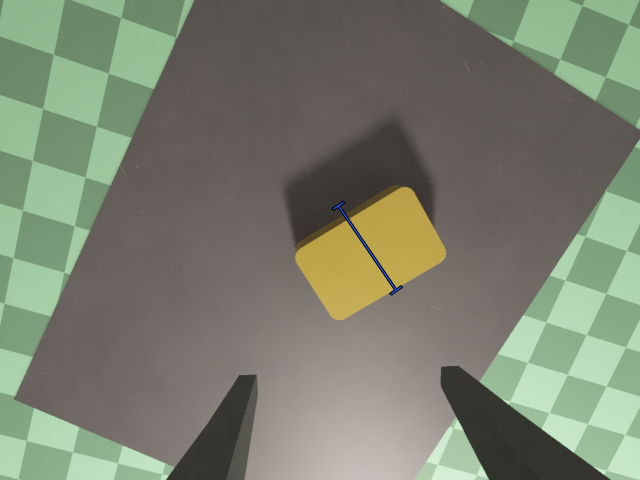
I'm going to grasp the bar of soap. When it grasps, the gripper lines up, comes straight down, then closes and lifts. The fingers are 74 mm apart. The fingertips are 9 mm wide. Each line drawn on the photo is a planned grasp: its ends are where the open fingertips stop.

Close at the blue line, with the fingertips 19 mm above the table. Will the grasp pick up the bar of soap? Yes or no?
Yes
